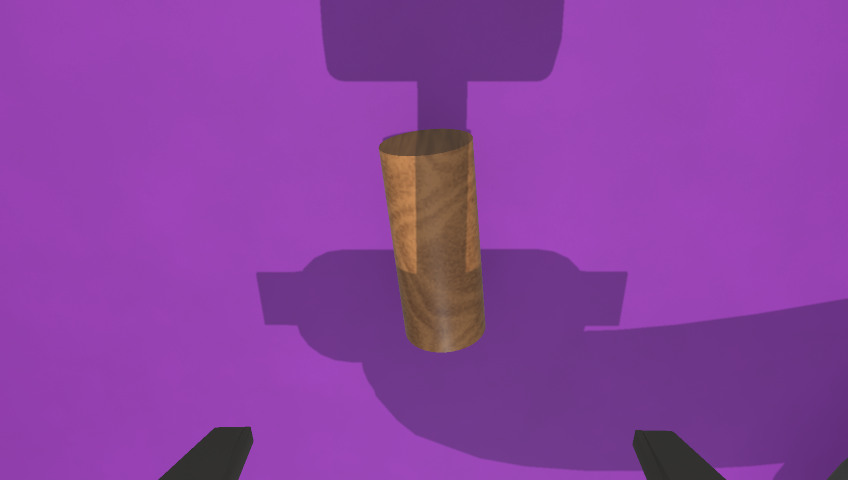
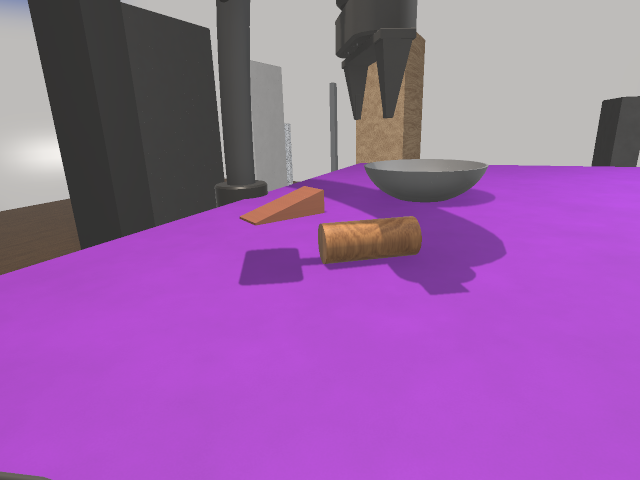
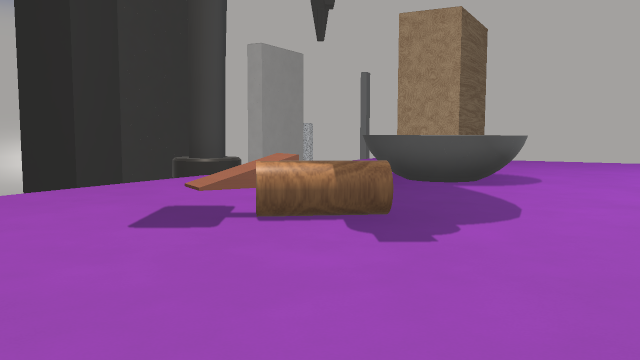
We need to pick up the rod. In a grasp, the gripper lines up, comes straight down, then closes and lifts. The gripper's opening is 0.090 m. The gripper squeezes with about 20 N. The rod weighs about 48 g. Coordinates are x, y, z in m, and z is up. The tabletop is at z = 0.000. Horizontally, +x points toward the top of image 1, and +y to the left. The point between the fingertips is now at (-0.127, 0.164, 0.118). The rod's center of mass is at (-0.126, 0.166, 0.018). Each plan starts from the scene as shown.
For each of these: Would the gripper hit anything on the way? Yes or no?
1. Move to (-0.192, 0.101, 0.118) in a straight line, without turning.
No
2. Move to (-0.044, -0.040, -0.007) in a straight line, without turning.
Yes
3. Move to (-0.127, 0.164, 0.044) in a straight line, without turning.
No
